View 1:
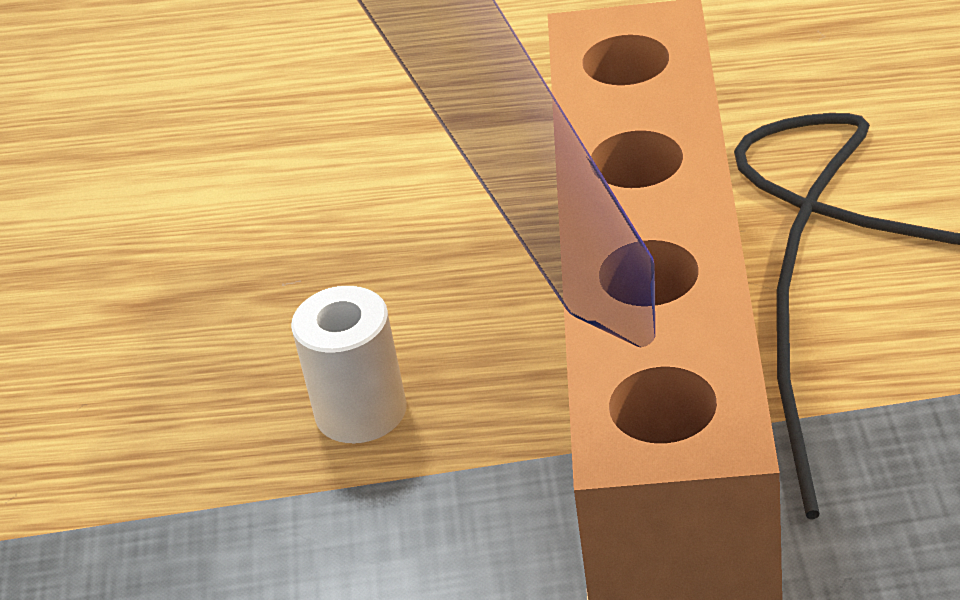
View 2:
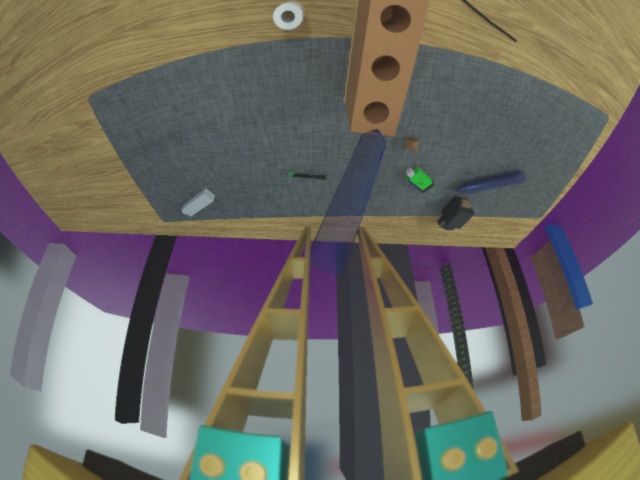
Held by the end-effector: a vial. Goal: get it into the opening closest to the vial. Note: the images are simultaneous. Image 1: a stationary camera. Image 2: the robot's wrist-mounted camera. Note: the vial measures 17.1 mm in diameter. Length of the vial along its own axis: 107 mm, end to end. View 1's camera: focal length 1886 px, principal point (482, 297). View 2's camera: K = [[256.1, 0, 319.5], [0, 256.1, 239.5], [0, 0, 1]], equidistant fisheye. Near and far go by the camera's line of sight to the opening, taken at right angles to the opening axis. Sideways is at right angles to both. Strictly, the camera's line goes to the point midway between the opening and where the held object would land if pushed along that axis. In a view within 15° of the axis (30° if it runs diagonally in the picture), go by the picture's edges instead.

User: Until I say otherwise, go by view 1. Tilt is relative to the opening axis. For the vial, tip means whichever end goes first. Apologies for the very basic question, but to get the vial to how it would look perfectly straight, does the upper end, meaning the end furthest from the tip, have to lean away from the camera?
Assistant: Yes
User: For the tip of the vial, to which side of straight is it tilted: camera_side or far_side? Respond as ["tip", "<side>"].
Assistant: ["tip", "far_side"]
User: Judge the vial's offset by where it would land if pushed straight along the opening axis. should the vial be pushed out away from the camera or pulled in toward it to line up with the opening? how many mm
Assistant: pushed out away from the camera, 4.1 mm
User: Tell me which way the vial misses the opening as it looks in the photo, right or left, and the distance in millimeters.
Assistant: Left, 2.3 millimeters
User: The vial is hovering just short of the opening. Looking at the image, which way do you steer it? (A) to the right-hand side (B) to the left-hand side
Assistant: A
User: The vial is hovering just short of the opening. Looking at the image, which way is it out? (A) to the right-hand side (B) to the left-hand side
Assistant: B
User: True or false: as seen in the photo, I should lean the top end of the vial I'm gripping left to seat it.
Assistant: False
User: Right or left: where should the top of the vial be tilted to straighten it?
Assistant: right
